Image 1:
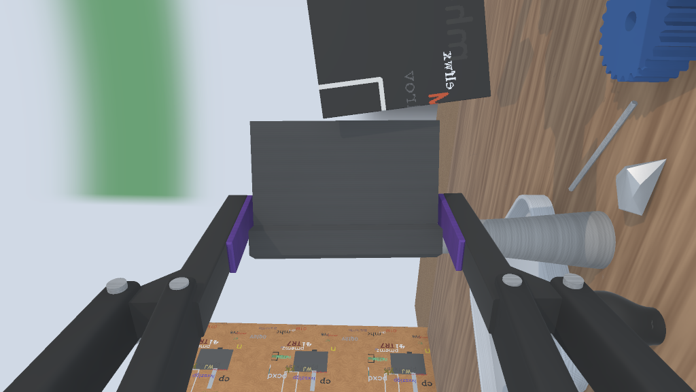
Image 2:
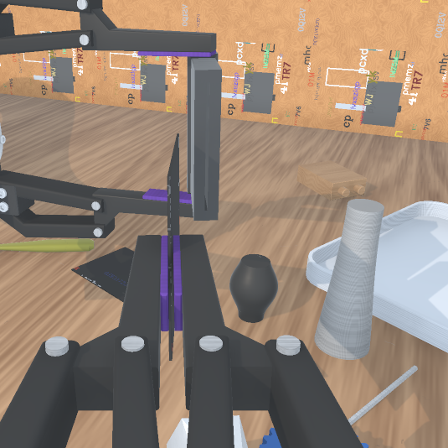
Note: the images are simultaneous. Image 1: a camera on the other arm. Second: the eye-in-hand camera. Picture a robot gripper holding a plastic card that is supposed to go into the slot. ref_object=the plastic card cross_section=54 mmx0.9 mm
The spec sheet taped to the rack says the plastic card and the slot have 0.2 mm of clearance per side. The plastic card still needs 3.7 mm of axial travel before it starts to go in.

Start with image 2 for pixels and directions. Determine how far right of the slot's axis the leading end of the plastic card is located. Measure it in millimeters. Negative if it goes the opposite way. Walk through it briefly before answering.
Tip at [178, 197], slot at [207, 149]
Gap along the axis ≈ 3.7 mm
Pushed straight in, it lands at [178, 194]
Its miss has a component of 34.3 px left
Scale that way ≈ 2.39 px/mm
Offset = 34.3 / 2.39 = 14.4 mm
Answer: -14.4
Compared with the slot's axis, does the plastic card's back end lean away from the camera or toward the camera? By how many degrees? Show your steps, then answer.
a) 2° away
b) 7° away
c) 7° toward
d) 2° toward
Tip at [178, 197]
50 mm back along its center line: [174, 233]
If it were straight, that would be at [181, 250]
The difference has a component of 17.1 px toward the camera
At about 2.68 px/mm, that's 17.1 / 2.68 = 6.4 mm
Its back end leans asin(6.4 / 50) = 7° that way, so its tip points away from the camera
Answer: c
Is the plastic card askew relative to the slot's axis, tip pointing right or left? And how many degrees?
Right, 2°
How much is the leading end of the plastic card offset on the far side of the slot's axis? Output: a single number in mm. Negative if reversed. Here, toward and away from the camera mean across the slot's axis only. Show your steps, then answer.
Image 2: tip at [178, 197], slot at [207, 149]
Image 1: tip at [406, 107], slot at [345, 121]
Let g be the gap along the axis, d the offset away from image 2's camera, and s the offset to the right in image 2
s ≈ -14.4 mm
In image 2 it looks 16.9 mm out along the axis: 0.28 g + 0.95 d + 0.1 s = 16.9
In image 1 it looks 4.1 mm out along the axis: 1.0 g - 0.03 s = 4.1
Solving: g = 3.7 mm, d = 18.2 mm
Answer: 18.2
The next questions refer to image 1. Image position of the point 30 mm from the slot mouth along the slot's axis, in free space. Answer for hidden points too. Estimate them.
[344, 31]
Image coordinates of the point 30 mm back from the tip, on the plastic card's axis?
[396, 9]
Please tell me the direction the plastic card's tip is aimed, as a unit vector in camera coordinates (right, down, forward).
[0.13, 0.98, 0.18]
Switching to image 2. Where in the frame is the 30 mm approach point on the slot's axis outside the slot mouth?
[212, 172]
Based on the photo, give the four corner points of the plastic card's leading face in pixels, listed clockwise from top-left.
[177, 136], [179, 136], [179, 255], [177, 255]
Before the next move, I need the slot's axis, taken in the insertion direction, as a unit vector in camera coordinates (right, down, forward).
[0.03, -0.41, 0.91]
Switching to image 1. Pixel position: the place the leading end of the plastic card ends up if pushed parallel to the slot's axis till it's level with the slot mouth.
[406, 119]
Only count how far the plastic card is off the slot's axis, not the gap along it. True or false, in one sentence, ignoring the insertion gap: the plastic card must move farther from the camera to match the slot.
True, it must move farther from the camera.
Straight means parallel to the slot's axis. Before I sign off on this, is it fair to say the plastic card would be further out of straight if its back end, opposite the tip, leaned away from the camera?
No
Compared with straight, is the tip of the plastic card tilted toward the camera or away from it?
The tip is tilted 3° away from the camera.
